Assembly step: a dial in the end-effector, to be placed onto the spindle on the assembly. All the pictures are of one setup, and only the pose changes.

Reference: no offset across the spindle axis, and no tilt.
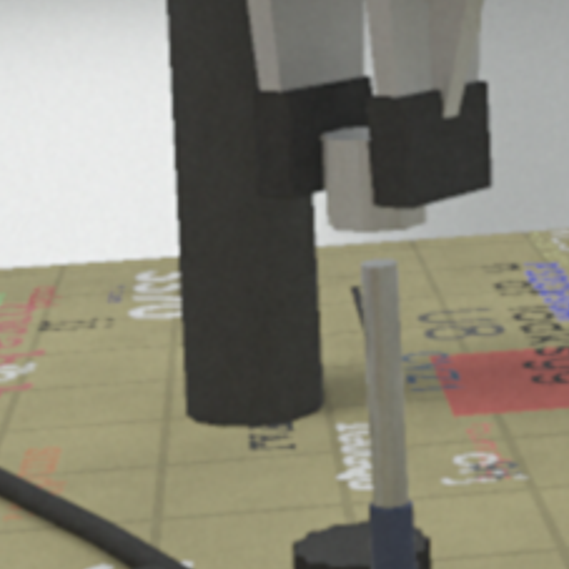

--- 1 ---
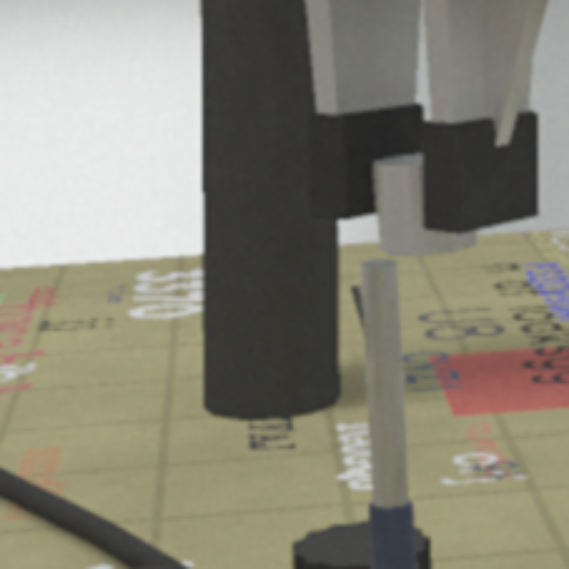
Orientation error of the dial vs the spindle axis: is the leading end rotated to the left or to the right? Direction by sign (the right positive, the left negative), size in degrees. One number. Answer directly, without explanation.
+2
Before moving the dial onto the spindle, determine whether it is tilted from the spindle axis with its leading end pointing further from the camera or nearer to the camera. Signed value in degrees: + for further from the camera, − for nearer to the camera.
-2
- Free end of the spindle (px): (379, 263)

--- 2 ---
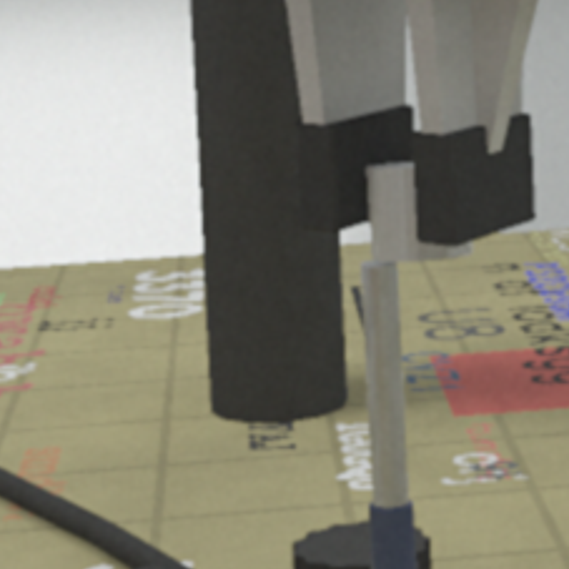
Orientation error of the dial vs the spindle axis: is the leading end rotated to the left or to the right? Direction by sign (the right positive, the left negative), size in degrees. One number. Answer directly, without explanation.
0
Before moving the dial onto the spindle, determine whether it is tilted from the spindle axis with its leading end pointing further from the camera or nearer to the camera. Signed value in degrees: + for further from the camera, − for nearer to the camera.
-6
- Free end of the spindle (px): (379, 263)

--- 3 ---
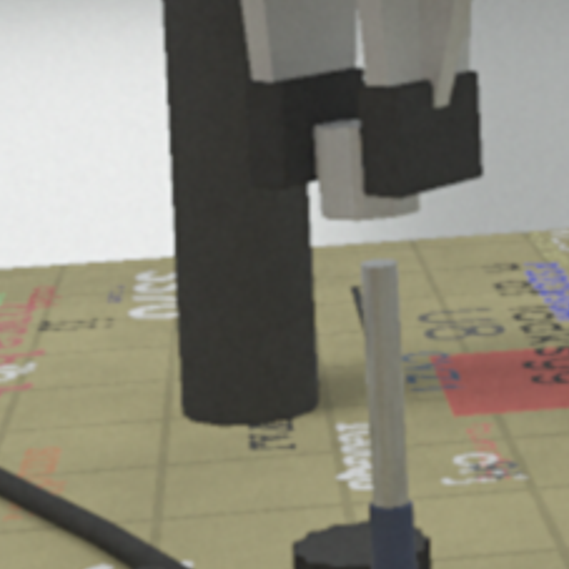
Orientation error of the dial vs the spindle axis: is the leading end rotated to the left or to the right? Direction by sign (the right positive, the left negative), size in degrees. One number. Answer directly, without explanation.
+1
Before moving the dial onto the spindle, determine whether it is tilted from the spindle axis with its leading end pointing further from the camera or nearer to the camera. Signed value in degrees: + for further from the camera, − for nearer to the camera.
-3
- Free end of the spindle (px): (379, 263)
